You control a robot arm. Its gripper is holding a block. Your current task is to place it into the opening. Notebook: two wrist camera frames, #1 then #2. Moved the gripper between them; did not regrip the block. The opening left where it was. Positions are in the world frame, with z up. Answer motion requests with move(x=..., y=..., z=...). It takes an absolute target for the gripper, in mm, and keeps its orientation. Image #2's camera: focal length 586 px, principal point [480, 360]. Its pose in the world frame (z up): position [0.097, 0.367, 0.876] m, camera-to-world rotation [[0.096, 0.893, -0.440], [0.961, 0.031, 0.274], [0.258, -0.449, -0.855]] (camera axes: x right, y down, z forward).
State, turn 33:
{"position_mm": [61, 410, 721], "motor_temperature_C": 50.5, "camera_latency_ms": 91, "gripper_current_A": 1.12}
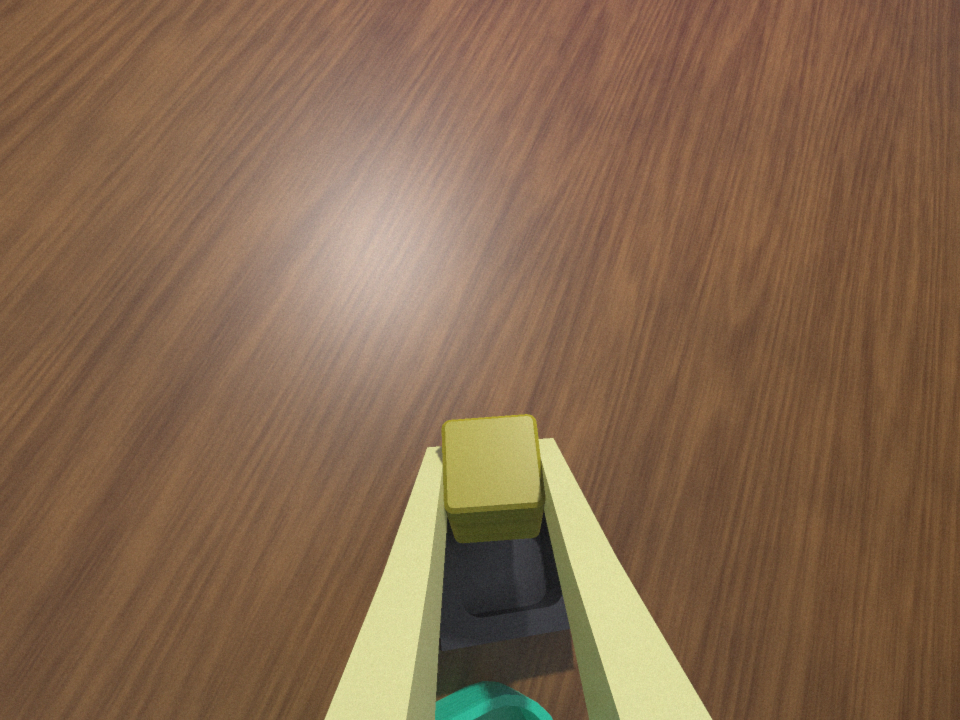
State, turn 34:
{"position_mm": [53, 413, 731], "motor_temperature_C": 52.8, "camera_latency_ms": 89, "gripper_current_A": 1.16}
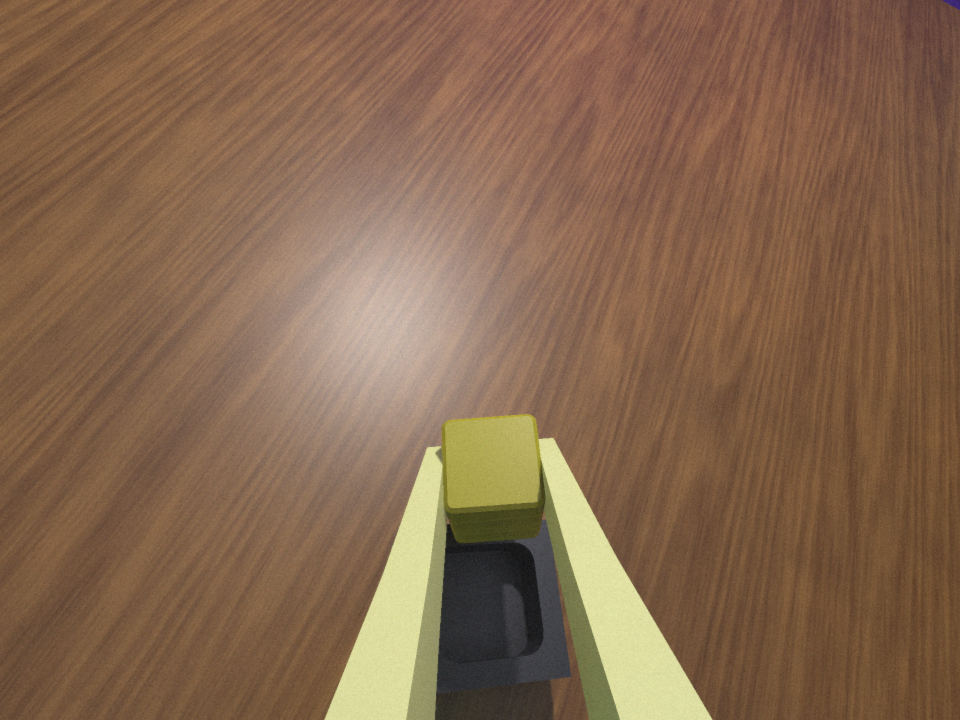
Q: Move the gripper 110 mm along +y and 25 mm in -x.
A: move(x=28, y=523, z=731)
